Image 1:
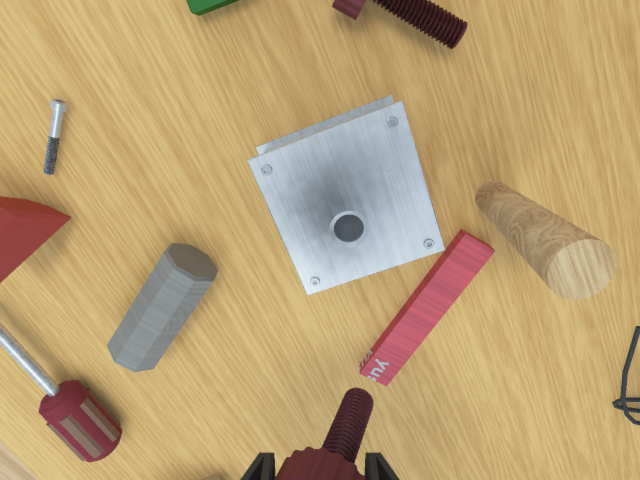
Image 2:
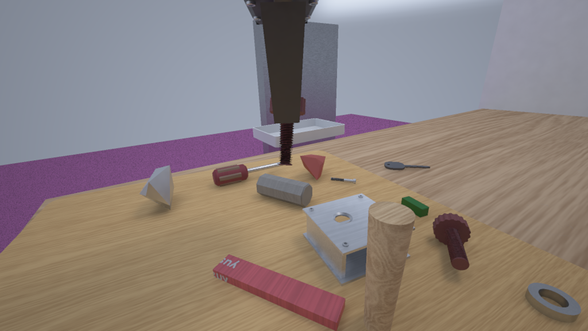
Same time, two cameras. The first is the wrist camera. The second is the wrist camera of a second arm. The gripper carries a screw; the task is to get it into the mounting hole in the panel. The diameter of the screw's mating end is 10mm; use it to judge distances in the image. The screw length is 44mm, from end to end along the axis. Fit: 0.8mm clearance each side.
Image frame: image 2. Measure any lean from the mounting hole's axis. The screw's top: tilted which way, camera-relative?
Away from the camera.
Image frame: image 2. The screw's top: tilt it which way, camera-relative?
Toward the camera.
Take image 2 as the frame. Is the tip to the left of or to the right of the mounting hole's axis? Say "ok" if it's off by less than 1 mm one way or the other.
Left
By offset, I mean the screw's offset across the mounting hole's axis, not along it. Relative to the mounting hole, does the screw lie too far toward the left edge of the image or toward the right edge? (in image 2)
It lies too far toward the left edge.
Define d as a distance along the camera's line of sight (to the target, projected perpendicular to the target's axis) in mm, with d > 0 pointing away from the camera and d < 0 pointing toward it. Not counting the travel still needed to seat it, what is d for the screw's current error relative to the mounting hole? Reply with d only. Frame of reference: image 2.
-7
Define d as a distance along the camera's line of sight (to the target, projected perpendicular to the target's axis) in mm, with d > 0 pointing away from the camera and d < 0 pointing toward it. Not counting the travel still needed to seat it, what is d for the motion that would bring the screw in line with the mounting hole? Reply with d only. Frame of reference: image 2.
7
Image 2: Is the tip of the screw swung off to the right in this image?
No.
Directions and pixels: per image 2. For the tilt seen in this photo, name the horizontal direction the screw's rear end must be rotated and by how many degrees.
Left, 3°
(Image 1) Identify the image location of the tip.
(359, 400)
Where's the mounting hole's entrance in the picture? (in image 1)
(349, 229)
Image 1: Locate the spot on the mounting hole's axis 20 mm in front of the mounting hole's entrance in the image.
(352, 251)
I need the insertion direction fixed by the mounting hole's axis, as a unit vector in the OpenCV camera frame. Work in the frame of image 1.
[0.00, -0.39, 0.92]
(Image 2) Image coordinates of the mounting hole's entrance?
(342, 217)
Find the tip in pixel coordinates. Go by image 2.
(285, 165)
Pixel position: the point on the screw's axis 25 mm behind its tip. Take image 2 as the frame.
(286, 127)
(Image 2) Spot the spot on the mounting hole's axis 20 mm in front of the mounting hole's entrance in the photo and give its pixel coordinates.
(343, 193)
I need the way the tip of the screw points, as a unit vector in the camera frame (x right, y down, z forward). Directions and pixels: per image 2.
[-0.04, 1.00, 0.03]
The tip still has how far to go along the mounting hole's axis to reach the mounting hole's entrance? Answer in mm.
45 mm
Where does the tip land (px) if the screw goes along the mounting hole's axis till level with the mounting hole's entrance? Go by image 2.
(288, 221)
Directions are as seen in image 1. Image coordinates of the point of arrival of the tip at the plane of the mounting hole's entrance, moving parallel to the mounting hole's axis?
(350, 321)
